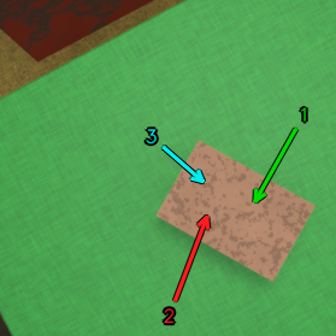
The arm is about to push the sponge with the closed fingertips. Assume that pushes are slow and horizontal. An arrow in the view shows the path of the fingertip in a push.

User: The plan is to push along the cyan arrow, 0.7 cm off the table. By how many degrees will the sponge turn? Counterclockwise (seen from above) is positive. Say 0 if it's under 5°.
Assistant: 0
